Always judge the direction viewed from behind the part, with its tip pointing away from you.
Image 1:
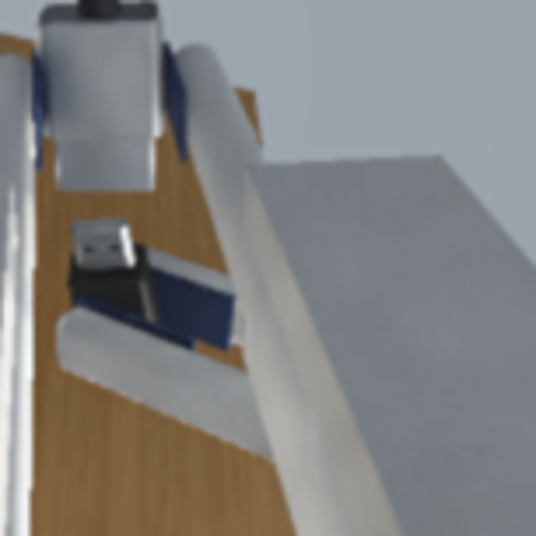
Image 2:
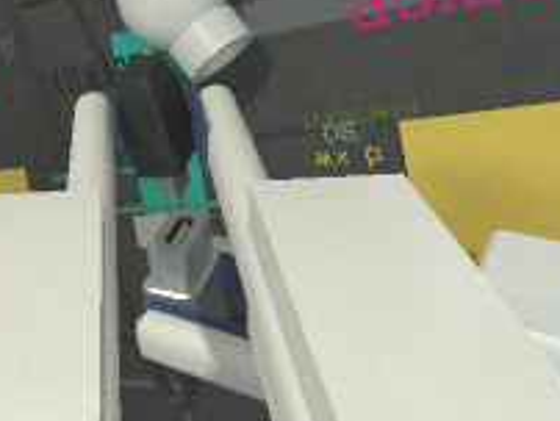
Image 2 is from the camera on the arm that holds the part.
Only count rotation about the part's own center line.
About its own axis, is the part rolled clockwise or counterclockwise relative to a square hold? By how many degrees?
Clockwise, 24°

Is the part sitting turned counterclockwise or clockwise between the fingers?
Clockwise
